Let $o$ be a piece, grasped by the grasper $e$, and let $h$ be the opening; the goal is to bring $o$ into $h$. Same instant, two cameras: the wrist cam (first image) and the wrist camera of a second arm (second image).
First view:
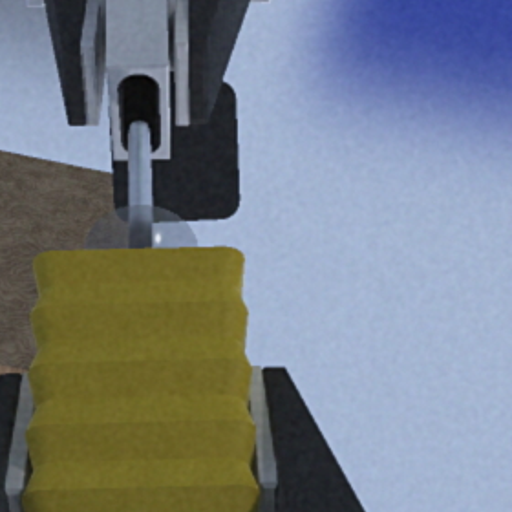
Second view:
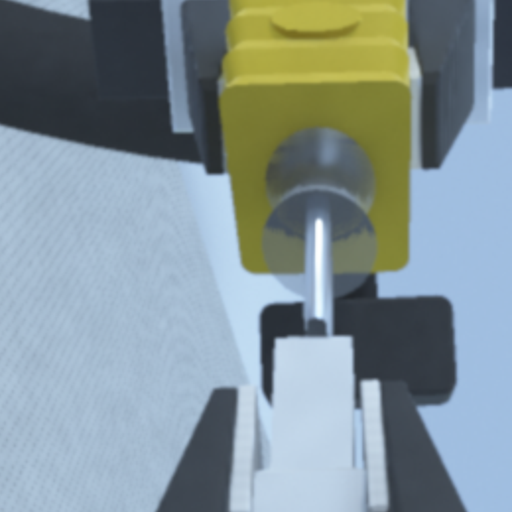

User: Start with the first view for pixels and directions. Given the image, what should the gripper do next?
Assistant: It's lined up and straight, so guide it straight in.
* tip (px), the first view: (140, 149)
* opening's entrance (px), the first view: (139, 116)
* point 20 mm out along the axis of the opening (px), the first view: (141, 219)
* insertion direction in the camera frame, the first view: [-0.02, -0.87, 0.50]
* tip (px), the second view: (318, 349)
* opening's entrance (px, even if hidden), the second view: (317, 389)
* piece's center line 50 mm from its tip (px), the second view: (321, 109)
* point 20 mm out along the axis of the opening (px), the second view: (319, 277)
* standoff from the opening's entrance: 6.8 mm
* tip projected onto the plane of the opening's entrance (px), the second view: (317, 389)
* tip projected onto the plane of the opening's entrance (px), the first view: (139, 116)
